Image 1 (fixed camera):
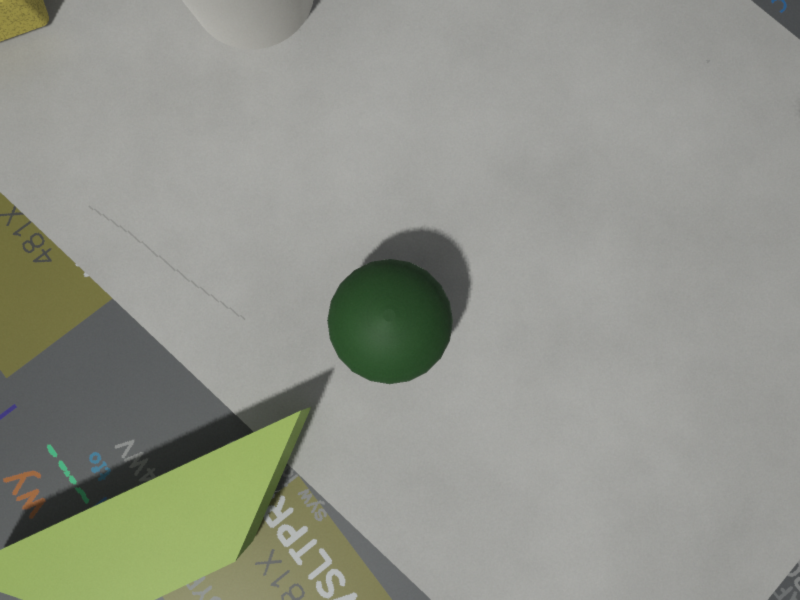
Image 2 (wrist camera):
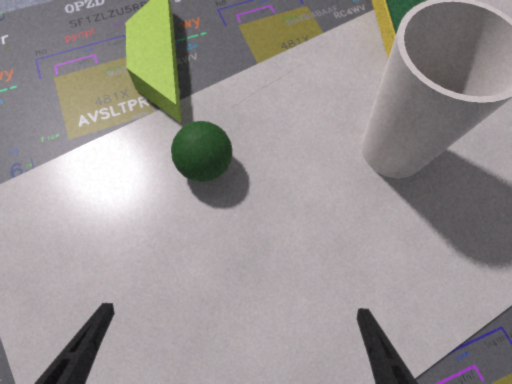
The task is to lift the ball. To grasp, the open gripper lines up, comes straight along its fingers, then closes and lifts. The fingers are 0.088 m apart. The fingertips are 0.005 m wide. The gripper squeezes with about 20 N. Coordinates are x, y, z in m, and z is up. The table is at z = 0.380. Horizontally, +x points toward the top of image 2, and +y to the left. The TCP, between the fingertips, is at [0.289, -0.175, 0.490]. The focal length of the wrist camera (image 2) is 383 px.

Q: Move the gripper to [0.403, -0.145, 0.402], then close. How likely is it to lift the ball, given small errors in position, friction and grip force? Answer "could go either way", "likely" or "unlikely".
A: likely

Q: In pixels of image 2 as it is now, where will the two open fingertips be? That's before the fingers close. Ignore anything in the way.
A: [135, 149] and [263, 153]
